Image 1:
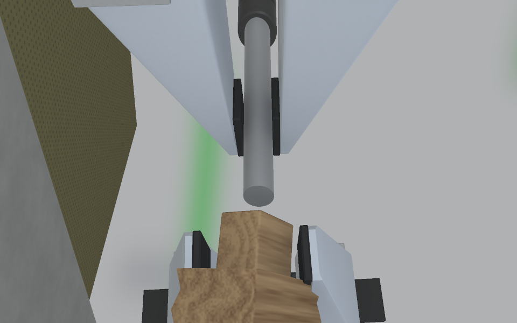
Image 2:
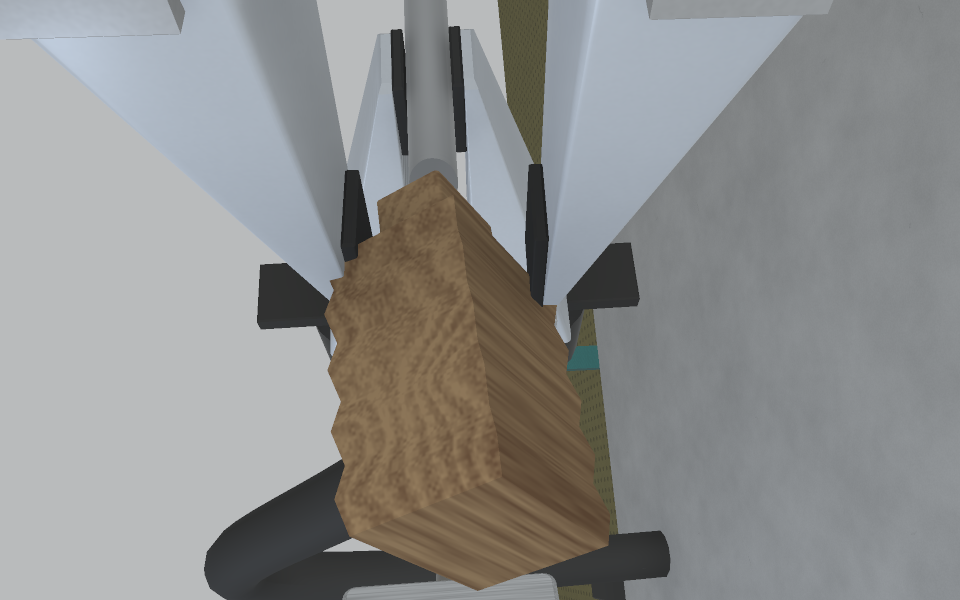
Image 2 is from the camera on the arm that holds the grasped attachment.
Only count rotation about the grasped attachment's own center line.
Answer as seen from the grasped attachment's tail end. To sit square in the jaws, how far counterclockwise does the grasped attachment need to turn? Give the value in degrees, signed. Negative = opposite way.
-29.0
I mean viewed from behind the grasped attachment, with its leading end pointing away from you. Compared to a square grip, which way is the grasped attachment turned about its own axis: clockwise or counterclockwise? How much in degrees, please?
29.0 degrees counterclockwise
